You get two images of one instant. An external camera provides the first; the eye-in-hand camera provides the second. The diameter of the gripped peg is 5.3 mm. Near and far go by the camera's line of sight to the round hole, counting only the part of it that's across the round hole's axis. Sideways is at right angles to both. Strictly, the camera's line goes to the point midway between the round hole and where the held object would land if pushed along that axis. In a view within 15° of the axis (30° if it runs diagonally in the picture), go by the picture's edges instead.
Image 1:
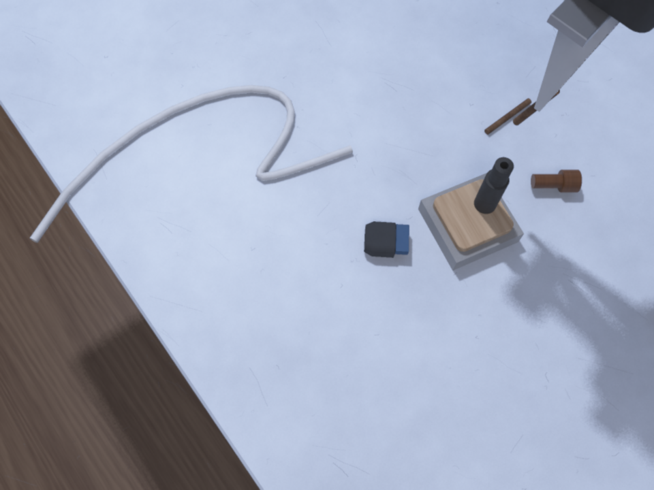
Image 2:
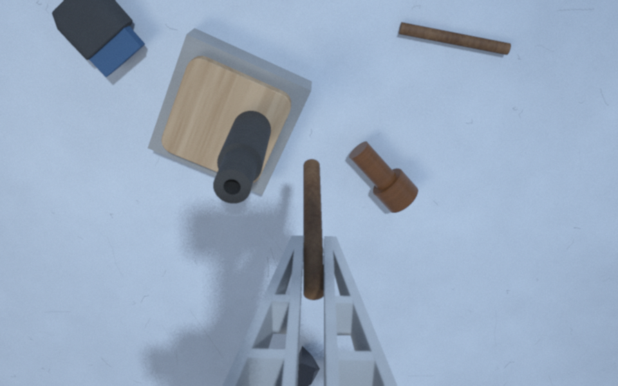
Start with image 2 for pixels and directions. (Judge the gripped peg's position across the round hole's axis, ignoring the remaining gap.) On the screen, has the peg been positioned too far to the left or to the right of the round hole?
It has been positioned too far to the right.

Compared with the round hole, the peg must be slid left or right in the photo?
Left

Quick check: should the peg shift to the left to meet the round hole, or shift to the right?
It should shift to the left.

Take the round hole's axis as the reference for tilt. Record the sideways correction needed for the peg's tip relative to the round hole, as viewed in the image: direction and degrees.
Right, 5°

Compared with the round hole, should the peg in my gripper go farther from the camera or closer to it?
It should go farther from the camera.

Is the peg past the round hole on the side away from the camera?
No

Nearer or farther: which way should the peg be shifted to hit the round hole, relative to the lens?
Farther

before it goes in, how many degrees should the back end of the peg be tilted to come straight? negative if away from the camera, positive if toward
+15°
